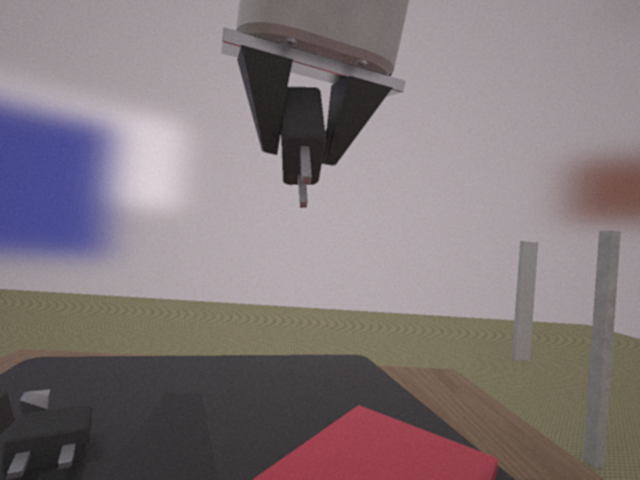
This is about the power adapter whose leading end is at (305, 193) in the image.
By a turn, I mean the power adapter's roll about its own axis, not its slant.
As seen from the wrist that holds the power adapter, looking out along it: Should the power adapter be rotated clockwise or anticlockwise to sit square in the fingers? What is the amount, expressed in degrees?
Anticlockwise, 14.0 deg
